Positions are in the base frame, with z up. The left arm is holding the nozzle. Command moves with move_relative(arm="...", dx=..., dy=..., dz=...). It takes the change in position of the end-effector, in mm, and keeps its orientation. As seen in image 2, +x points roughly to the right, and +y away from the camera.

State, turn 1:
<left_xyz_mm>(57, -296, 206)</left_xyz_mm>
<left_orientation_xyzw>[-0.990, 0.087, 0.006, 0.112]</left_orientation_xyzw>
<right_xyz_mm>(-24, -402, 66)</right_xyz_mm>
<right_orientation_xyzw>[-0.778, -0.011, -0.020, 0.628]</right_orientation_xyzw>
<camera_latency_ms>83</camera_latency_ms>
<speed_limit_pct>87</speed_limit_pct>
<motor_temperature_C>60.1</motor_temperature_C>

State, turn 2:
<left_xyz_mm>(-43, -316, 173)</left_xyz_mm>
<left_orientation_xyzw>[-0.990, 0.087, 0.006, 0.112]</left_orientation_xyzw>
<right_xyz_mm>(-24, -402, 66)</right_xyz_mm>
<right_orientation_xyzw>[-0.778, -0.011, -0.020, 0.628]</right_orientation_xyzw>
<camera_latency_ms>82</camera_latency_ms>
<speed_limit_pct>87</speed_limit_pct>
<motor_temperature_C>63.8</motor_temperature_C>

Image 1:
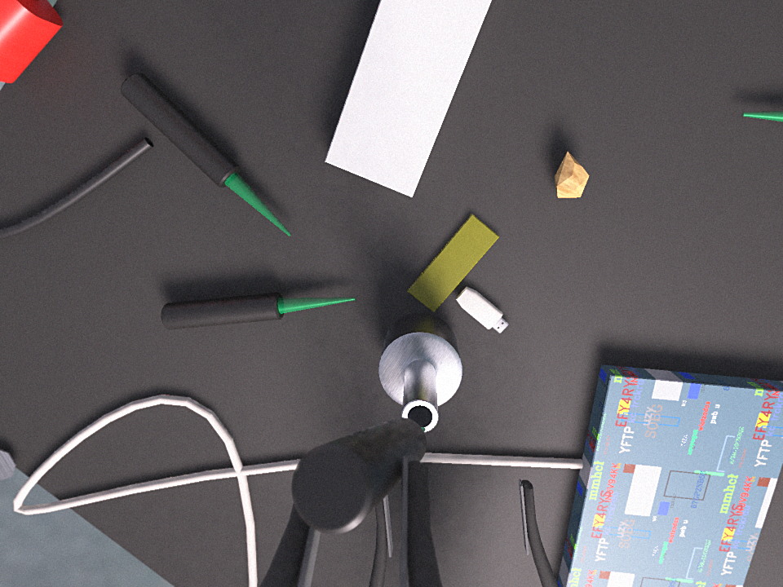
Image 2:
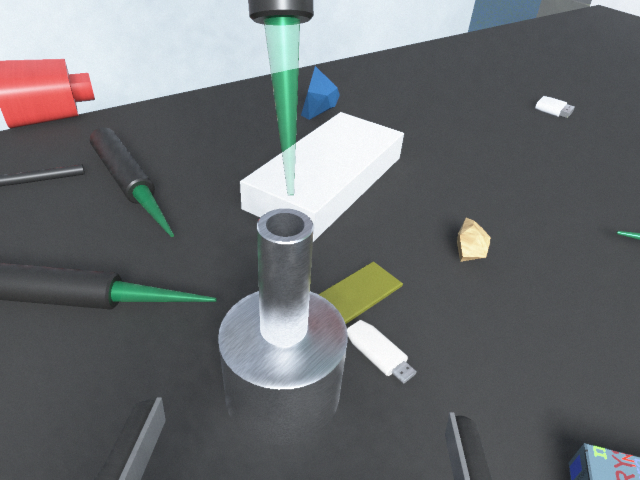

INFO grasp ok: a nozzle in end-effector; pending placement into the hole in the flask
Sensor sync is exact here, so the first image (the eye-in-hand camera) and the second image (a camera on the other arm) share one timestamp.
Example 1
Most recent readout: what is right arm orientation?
[-0.778, -0.011, -0.020, 0.628]

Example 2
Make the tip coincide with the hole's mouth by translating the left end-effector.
move_relative(arm="left", dx=-1, dy=0, dz=-11)

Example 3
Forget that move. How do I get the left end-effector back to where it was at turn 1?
move_relative(arm="left", dx=100, dy=20, dz=33)

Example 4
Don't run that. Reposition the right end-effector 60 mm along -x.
move_relative(arm="right", dx=-60, dy=0, dz=0)
